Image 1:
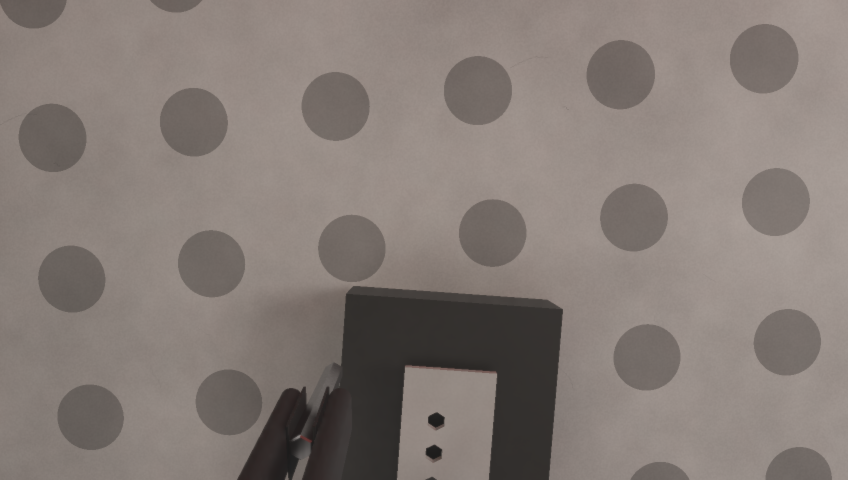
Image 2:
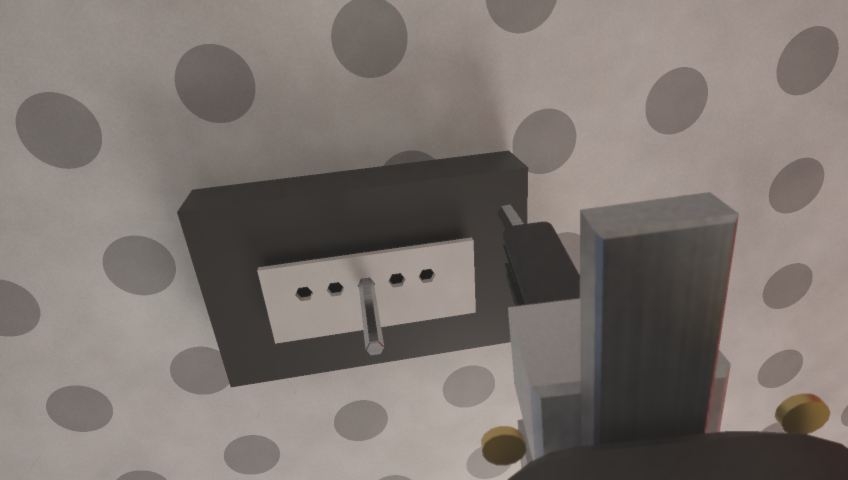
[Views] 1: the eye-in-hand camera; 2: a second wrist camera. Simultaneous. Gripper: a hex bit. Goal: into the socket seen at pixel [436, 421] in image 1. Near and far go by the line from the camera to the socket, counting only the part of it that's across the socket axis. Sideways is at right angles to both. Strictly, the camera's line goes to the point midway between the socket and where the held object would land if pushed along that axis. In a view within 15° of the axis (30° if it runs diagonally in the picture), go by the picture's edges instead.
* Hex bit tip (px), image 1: (334, 370)
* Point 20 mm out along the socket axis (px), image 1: (439, 448)
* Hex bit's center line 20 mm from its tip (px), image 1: (321, 400)
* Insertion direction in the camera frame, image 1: [0.00, -0.04, 1.00]
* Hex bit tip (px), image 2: (506, 212)
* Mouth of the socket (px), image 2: (427, 275)
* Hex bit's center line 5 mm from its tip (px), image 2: (510, 219)
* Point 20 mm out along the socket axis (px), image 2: (437, 306)
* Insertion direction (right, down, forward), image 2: [-0.15, -0.43, 0.89]
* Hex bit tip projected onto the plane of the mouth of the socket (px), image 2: (484, 185)
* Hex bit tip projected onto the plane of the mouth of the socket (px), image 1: (345, 350)
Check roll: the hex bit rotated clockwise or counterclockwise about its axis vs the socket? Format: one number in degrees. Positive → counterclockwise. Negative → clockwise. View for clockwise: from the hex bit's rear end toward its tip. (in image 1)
+4
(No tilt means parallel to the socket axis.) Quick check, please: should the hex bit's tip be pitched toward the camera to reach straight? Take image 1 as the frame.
No
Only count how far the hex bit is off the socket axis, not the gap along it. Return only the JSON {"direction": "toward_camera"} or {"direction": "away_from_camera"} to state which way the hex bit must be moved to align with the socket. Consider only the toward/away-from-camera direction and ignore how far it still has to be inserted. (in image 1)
{"direction": "away_from_camera"}
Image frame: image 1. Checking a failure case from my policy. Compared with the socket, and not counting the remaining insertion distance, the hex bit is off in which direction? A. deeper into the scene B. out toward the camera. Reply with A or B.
B
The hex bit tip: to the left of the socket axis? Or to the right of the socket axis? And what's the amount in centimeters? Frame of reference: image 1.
3.3 cm left
